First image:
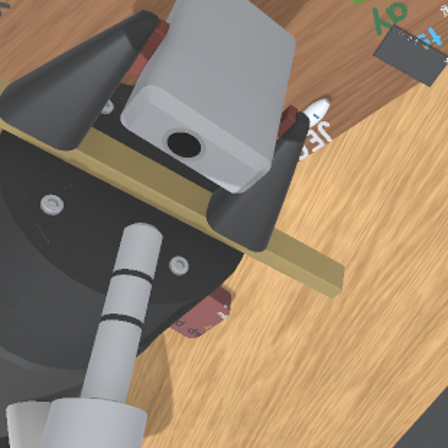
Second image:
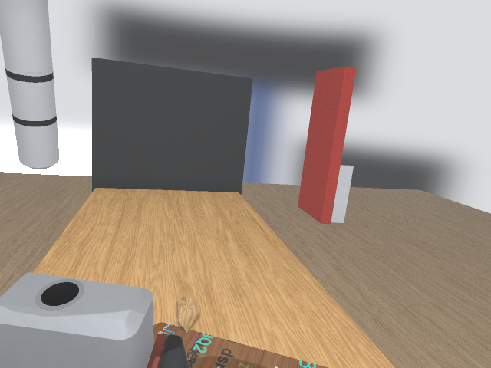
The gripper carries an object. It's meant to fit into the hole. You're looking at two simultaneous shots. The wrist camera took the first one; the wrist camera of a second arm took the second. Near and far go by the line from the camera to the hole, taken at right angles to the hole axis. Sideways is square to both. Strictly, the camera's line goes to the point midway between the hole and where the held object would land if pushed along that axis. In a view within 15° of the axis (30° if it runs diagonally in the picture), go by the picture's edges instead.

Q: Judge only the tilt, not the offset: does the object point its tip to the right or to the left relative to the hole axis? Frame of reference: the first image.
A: left
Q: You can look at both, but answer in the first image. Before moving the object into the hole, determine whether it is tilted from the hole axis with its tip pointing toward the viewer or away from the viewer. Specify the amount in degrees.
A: 10 deg toward
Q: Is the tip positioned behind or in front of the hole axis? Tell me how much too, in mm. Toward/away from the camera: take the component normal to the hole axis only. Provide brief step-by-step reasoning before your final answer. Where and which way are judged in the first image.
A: The first image: tip at (144, 229), hole at (184, 145)
The second image: tip at (40, 163), hole at (60, 293)
Let g be the gap along the axis, d the offset away from the first image's camera, and s the offset to the right in the first image
s ≈ -1.5 mm
In the first image it looks 15.7 mm out along the axis: 0.7 g + 0.71 d + 0.01 s = 15.7
In the second image it looks 24.2 mm out along the axis: 0.77 g - 0.61 d - 0.21 s = 24.2
Solving: g = 27.3 mm, d = -4.7 mm
Answer: 4.7 mm in front
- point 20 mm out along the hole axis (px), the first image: (158, 217)
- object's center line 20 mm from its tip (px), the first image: (116, 343)
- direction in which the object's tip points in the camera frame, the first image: [0.06, -0.86, 0.51]
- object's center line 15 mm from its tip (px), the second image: (31, 84)
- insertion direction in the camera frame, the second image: [-0.11, 0.91, 0.40]
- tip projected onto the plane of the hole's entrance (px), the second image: (58, 278)
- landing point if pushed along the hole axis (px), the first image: (182, 126)
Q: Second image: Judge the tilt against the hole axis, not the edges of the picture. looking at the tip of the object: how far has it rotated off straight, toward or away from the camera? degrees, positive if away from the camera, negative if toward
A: +11°
